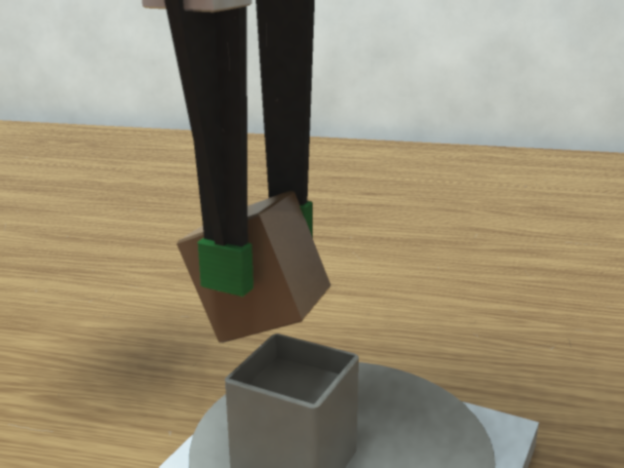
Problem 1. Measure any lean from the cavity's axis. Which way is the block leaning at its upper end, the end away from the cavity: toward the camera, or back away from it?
Back away from it

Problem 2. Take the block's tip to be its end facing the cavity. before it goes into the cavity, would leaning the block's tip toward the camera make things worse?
yes

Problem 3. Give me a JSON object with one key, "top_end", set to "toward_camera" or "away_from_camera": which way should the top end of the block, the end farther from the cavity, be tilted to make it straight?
{"top_end": "toward_camera"}

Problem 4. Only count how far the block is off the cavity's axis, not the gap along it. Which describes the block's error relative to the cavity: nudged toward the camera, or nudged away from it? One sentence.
It's nudged away from the camera.

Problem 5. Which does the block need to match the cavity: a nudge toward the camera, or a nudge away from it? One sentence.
It needs a nudge toward the camera.

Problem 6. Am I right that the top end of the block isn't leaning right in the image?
Yes

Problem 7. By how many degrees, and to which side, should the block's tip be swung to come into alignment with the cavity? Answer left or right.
20 degrees, left

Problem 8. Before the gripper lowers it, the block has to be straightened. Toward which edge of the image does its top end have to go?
Right

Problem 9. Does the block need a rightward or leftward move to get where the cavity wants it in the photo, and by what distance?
Rightward, 4.7 mm
